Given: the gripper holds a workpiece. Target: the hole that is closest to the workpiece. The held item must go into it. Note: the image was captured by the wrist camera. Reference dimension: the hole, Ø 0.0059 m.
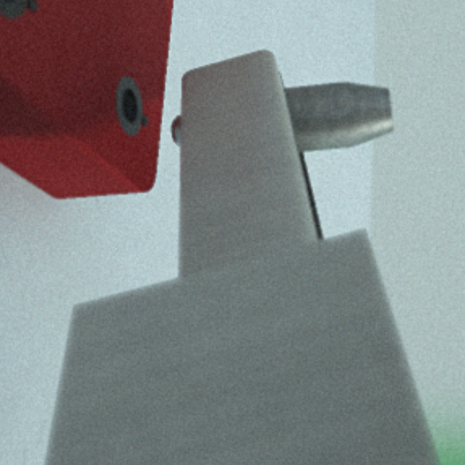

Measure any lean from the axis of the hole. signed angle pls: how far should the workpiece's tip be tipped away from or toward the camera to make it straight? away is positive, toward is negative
+4.2°

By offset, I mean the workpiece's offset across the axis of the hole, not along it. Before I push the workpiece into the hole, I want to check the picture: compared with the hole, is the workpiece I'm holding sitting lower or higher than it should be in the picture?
lower

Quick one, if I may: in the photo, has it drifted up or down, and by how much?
Down, 5.1 mm

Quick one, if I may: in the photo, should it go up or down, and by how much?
Up, 5.1 mm

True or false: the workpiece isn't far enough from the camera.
False

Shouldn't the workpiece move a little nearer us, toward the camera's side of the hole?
Yes
